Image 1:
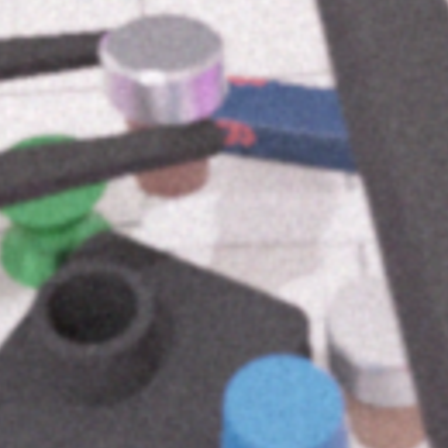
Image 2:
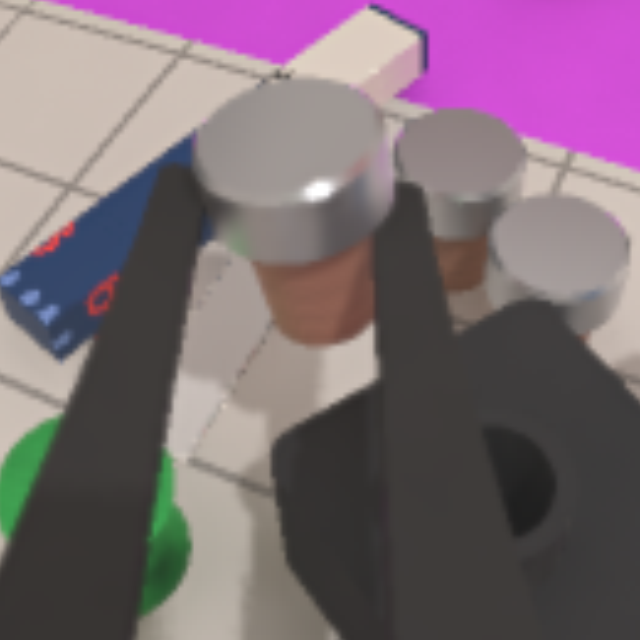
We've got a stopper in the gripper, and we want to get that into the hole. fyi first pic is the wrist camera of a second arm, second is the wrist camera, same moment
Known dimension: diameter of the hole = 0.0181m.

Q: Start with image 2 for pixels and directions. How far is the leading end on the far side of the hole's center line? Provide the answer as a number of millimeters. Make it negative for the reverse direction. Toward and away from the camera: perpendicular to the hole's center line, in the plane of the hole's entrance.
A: 27
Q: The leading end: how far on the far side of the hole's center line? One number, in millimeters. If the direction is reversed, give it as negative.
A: 27
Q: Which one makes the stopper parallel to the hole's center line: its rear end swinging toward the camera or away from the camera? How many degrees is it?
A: toward, 4°
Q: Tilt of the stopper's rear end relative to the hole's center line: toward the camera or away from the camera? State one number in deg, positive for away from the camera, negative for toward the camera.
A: 4
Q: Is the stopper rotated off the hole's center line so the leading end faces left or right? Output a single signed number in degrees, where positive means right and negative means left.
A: 7
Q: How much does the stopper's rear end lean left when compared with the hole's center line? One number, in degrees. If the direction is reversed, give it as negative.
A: 7
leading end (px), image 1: (171, 175)
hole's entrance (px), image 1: (91, 307)
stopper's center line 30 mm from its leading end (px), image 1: (162, 50)
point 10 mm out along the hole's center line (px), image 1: (86, 271)
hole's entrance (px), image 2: (487, 482)
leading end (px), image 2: (326, 304)
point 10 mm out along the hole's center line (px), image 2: (493, 443)
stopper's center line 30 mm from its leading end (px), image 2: (288, 143)
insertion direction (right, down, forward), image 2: [-0.01, 0.66, 0.75]
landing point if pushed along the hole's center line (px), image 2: (327, 316)
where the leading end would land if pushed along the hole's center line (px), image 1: (172, 185)
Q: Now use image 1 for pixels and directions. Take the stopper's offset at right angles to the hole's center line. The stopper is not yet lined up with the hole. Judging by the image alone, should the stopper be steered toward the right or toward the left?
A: Toward the left
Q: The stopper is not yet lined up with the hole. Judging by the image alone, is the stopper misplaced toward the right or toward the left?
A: Toward the right
